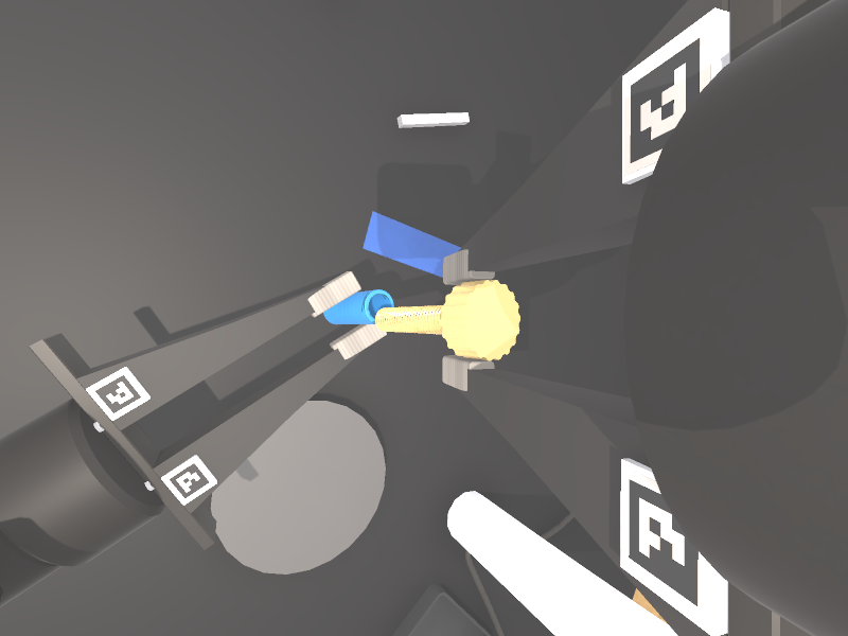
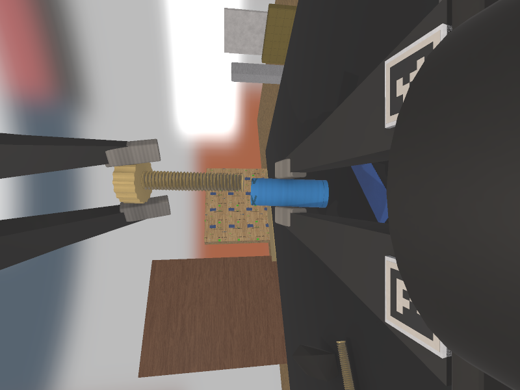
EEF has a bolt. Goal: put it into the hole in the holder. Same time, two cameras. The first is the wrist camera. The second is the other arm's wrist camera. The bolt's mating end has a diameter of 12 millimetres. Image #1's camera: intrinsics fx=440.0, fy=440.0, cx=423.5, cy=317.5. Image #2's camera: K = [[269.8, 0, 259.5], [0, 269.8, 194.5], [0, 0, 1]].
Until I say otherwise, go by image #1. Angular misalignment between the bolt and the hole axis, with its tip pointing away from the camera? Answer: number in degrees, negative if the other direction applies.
1.8
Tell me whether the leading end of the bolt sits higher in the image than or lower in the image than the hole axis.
lower
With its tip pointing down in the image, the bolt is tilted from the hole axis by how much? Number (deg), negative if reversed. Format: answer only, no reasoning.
-0.8
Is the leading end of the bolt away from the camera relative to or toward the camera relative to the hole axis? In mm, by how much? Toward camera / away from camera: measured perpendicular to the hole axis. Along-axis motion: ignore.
1 mm toward
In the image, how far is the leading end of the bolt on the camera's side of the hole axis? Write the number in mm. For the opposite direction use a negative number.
1
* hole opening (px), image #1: (380, 306)
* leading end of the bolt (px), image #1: (385, 319)
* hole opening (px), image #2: (251, 191)
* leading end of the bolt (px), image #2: (243, 182)
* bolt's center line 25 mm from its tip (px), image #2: (202, 181)
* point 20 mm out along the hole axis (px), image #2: (219, 190)
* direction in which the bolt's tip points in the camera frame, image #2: [1.00, 0.03, 0.01]
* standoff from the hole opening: 5 mm
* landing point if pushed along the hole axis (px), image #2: (251, 183)
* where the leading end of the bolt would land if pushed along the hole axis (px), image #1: (379, 319)
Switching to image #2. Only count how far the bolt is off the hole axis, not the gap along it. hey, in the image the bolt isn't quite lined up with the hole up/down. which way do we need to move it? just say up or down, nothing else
down
